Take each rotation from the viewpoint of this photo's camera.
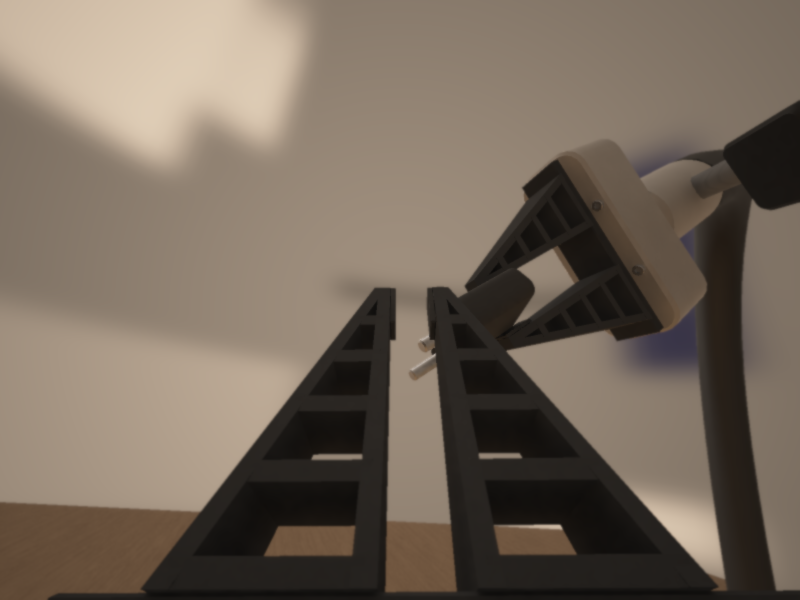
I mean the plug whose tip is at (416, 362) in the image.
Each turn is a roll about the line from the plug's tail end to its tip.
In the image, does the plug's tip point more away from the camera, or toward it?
toward
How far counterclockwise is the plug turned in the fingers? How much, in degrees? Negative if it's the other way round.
25
